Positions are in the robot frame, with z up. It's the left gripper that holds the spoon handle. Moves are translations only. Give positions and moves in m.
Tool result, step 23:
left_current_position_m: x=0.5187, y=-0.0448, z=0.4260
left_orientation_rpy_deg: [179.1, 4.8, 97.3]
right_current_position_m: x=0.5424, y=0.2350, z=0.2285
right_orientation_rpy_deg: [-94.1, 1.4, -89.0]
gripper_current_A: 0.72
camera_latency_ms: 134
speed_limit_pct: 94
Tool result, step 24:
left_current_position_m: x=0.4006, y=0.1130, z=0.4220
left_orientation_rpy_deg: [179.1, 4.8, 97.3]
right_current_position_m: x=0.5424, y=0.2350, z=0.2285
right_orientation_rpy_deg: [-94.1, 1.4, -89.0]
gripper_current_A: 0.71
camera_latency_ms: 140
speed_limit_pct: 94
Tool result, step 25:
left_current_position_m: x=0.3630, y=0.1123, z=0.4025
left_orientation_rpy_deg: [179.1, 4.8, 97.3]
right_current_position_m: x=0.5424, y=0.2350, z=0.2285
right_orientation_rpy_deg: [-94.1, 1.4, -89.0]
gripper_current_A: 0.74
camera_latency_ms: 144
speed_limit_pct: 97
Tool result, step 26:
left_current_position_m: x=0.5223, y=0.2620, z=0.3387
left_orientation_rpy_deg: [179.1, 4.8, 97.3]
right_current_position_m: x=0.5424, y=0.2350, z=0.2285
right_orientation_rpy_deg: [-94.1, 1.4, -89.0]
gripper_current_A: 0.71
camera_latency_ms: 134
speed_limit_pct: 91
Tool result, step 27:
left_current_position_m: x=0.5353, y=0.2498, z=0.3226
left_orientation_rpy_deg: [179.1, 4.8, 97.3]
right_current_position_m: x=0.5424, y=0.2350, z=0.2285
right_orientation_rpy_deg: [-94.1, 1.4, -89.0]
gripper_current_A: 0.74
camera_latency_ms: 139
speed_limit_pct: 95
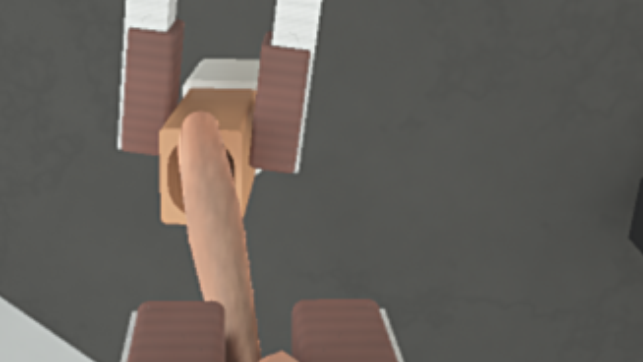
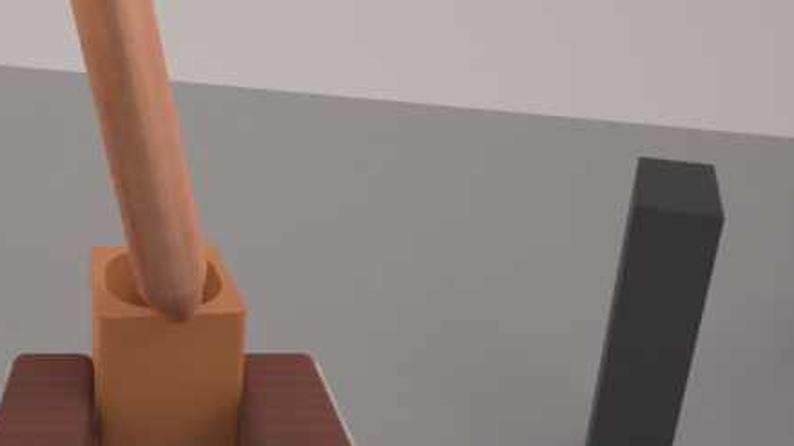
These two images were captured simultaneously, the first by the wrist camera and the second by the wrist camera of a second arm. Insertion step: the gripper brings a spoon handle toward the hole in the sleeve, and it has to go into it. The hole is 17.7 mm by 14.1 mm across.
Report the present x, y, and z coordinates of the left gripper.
x=0.5353, y=0.2498, z=0.3226

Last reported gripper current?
0.74 A

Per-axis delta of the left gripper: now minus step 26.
x=0.0130, y=-0.0122, z=-0.0161
